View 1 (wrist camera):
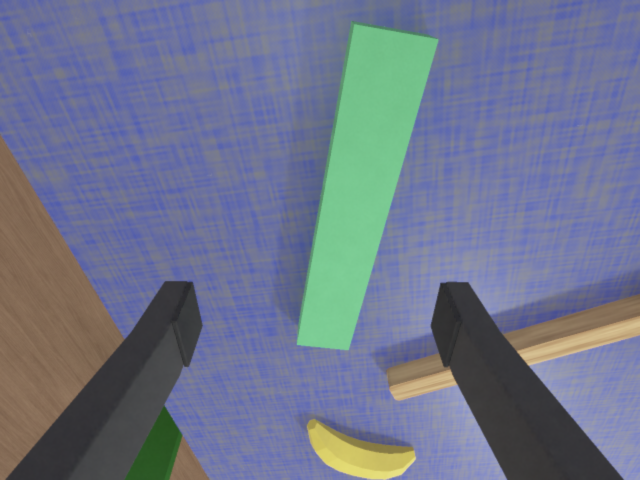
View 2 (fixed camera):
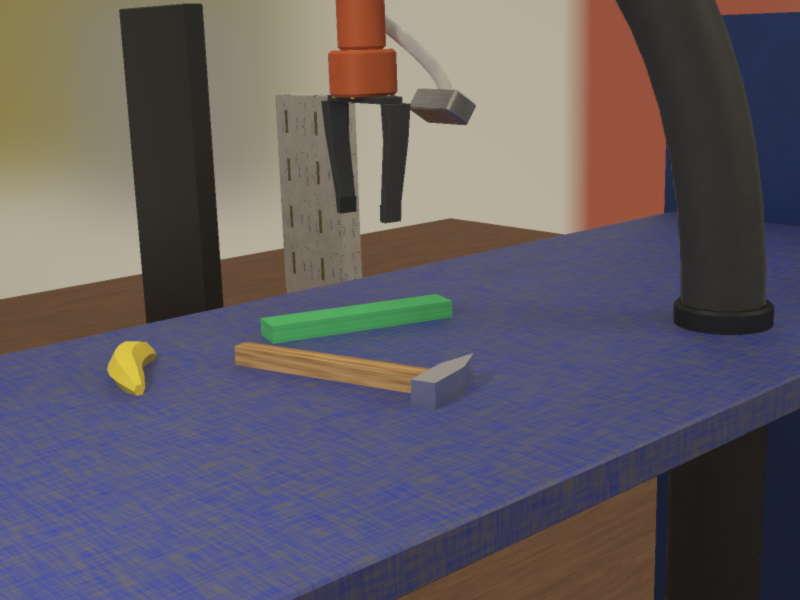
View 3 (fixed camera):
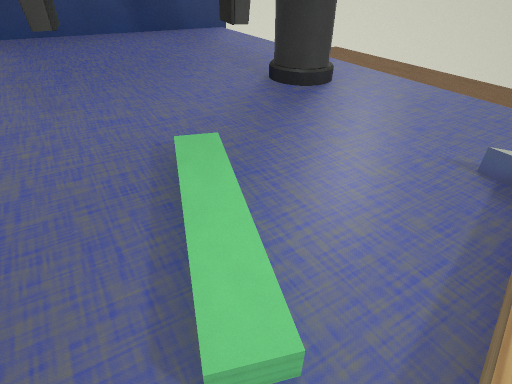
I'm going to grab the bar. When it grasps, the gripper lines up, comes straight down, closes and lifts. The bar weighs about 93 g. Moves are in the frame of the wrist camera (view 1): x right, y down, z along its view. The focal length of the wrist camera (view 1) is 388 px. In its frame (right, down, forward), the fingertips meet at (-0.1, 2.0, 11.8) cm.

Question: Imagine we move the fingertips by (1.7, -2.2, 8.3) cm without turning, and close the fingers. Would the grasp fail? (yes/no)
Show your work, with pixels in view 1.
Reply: Open fingertips: (280, 235) and (419, 235)
Their height above the table: 2.0 cm
Way in: clear.
Between the pads: nothing. They close 0.4 cm short of it.
Answer: yes

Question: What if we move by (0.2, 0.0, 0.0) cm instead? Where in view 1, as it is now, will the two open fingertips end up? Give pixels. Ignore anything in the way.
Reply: (203, 304) and (440, 304)

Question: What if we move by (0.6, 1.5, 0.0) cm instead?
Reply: (217, 353) and (453, 354)

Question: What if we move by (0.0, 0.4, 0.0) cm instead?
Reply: (198, 317) and (434, 318)

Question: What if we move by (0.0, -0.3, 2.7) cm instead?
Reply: (221, 284) and (413, 285)
